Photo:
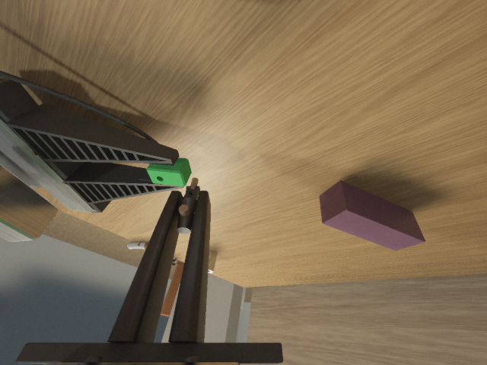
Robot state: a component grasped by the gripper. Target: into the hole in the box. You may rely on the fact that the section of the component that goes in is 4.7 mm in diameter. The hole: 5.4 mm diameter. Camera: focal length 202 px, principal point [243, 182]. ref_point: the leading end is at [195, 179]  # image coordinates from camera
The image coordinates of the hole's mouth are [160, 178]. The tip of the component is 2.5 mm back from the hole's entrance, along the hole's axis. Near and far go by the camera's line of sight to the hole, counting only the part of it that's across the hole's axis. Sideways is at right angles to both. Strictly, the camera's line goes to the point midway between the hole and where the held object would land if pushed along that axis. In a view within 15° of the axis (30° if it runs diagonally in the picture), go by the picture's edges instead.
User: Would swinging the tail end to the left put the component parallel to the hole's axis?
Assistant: yes
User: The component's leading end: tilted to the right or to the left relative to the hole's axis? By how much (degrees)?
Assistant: left, 7°
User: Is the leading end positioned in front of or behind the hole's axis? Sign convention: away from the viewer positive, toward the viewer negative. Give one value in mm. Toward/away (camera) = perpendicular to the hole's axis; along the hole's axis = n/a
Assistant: -20.5
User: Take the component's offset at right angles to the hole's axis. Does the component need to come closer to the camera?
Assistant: No.
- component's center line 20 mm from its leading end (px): [190, 201]
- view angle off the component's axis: 48°
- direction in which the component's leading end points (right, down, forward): [0.00, -0.73, 0.68]
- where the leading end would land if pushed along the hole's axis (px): [196, 177]
